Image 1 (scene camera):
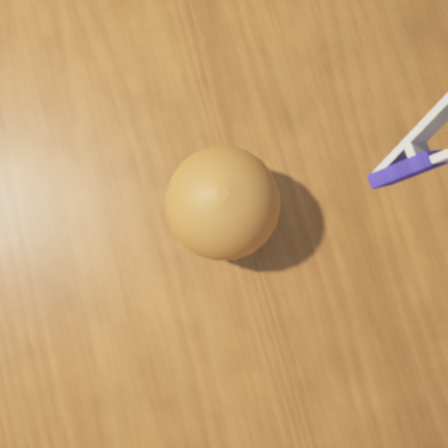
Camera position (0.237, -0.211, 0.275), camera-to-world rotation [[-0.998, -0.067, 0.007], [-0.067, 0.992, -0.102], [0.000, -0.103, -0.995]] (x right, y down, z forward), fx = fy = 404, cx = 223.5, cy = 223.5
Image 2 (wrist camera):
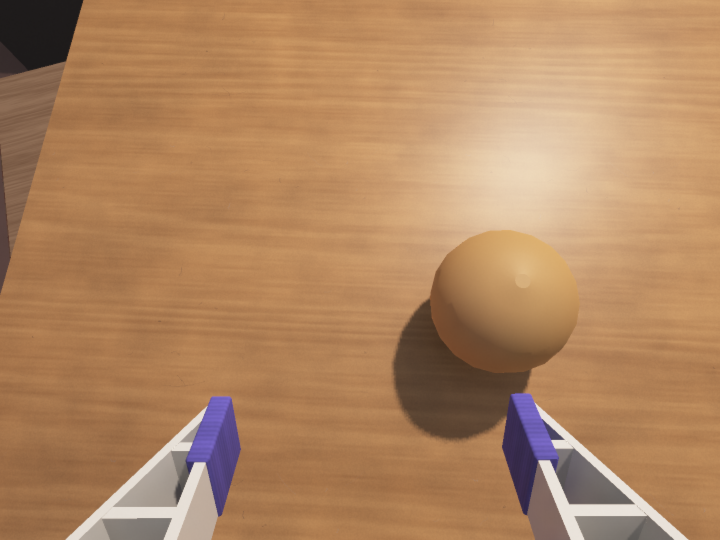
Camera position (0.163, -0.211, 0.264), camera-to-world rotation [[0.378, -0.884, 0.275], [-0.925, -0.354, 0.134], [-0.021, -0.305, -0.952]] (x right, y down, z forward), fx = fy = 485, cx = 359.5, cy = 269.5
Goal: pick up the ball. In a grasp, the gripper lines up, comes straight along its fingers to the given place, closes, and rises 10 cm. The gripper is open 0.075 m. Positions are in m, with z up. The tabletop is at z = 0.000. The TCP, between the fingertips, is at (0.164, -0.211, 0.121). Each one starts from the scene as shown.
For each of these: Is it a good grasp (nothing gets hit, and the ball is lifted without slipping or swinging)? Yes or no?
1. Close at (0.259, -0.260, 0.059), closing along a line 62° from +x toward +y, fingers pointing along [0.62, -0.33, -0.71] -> No
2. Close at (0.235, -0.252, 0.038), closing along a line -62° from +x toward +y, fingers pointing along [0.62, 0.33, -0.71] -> Yes
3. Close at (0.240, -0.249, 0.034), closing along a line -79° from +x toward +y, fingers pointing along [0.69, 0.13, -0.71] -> Yes
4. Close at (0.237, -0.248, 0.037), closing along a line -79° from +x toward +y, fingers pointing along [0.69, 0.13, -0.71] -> Yes
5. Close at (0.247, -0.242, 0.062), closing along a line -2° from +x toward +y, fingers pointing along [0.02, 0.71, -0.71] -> No
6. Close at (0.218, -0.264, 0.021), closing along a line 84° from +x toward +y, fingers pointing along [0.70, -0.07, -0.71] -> No
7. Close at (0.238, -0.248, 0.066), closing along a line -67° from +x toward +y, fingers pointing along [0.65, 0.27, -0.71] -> No
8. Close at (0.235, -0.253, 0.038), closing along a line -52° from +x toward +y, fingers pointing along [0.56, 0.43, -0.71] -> Yes
